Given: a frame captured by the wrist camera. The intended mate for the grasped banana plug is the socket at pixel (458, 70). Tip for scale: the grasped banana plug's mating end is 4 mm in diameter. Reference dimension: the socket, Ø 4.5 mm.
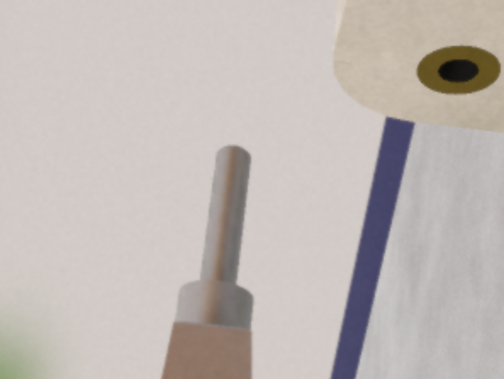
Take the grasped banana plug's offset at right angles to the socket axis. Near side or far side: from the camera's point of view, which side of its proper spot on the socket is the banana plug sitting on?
Far side

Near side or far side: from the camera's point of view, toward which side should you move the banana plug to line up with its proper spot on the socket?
Near side

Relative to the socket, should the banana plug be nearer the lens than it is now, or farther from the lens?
Nearer

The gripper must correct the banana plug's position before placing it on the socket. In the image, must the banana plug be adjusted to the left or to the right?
To the right

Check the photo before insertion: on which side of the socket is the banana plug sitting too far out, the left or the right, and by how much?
The left, 24.5 mm
